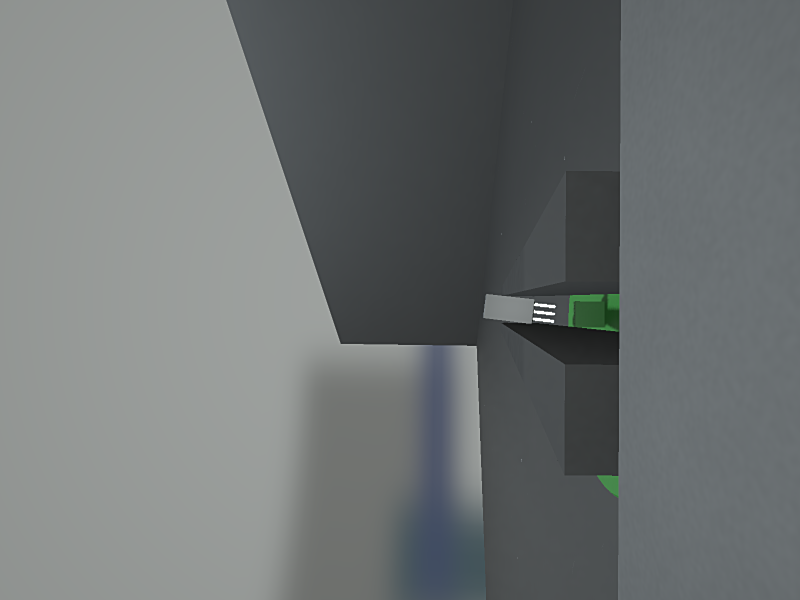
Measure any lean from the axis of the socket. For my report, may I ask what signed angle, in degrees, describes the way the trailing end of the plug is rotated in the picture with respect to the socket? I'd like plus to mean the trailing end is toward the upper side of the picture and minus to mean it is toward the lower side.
+6°
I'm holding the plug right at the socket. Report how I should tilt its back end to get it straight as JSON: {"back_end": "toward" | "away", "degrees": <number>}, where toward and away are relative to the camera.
{"back_end": "toward", "degrees": 8}
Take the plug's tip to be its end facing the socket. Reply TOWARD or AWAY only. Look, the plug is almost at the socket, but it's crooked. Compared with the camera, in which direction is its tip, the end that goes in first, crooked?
TOWARD
